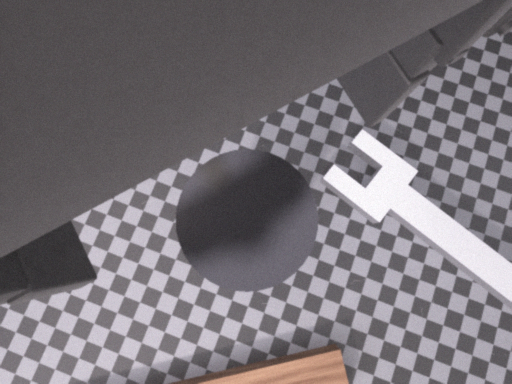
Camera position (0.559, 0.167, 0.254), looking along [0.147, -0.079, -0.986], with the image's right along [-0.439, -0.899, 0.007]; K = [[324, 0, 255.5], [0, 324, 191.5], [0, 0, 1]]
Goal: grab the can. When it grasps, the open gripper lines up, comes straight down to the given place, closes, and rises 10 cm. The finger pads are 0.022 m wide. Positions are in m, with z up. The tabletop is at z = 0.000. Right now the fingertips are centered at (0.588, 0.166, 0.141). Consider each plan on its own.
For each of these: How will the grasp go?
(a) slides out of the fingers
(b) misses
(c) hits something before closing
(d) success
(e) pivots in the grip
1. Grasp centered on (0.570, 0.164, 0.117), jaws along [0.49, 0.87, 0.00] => d
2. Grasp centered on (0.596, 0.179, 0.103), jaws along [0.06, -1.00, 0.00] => a
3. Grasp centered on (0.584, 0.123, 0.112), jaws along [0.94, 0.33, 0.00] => b
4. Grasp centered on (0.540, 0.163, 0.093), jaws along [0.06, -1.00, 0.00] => a
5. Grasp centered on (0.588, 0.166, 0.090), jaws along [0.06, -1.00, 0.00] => d
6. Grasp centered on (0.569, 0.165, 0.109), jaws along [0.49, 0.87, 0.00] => d
